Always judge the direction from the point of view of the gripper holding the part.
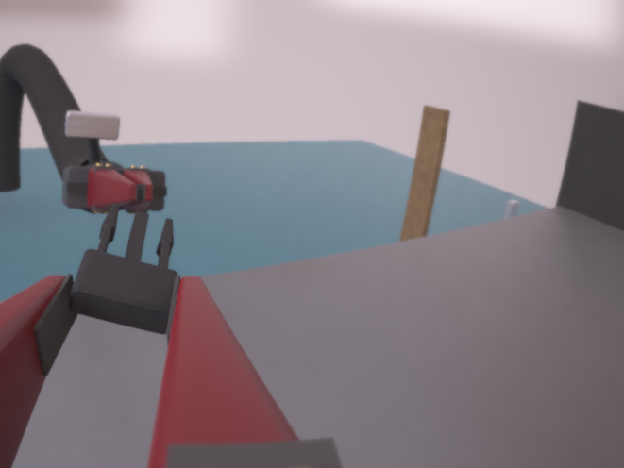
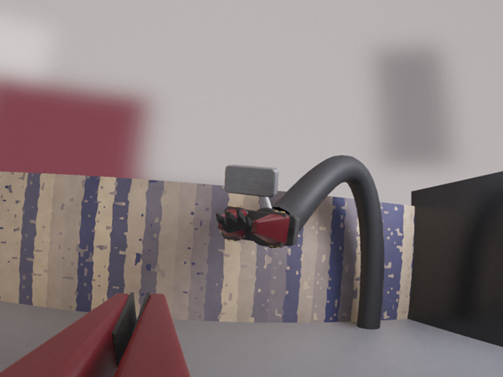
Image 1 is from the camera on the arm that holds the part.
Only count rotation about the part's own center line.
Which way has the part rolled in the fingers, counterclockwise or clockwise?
clockwise
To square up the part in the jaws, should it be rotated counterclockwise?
yes
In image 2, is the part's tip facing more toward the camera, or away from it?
toward
